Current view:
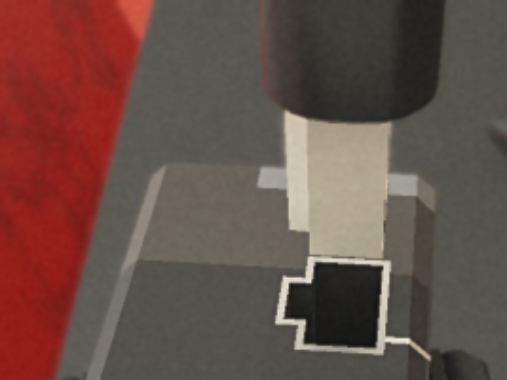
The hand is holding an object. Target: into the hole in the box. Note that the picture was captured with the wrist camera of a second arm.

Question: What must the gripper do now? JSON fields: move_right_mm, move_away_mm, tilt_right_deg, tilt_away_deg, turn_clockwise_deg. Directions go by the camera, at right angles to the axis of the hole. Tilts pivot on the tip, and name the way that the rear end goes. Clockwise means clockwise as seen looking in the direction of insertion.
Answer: {"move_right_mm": -0.5, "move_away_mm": -3.6, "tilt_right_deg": 0, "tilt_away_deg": 0, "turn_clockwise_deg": 0}
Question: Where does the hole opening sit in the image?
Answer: (344, 303)
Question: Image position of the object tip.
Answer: (350, 218)
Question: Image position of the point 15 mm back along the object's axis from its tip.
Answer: (352, 72)
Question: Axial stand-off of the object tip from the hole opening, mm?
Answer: 7.5 mm
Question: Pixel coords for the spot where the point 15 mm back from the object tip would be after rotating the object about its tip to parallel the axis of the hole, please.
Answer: (353, 71)
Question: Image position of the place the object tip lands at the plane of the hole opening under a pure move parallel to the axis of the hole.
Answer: (349, 279)
